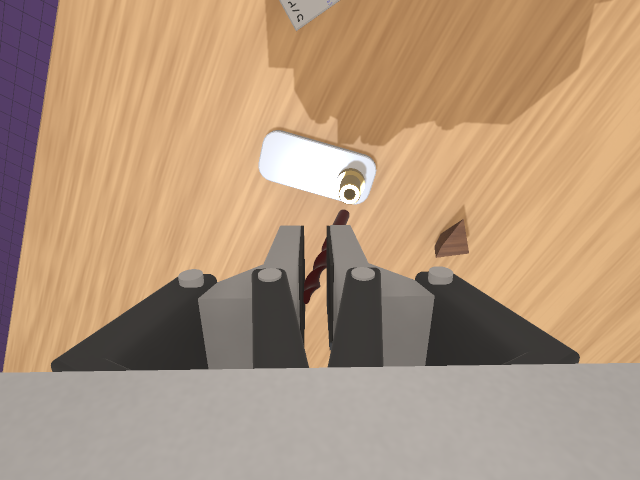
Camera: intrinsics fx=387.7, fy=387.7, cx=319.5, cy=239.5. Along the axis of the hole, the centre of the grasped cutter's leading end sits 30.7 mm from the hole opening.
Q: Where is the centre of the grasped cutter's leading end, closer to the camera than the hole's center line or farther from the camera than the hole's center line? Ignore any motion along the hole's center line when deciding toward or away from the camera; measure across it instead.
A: Closer
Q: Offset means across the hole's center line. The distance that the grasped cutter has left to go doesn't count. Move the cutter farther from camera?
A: Yes
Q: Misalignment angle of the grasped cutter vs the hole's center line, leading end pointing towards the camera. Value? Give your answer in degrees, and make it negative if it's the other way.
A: 1
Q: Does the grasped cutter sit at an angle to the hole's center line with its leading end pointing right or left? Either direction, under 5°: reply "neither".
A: Right
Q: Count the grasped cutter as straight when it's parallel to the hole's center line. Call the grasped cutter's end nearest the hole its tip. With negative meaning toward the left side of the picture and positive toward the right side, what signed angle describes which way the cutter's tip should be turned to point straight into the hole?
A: -7°
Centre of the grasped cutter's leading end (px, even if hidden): [344, 214]
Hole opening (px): [349, 194]
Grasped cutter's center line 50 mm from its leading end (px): [310, 287]
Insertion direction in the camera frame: [0.09, -0.42, 0.90]
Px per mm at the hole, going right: 2.3
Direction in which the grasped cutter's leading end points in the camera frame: [0.22, -0.43, 0.88]
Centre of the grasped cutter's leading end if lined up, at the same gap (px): [347, 220]
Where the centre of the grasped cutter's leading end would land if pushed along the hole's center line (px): [346, 189]
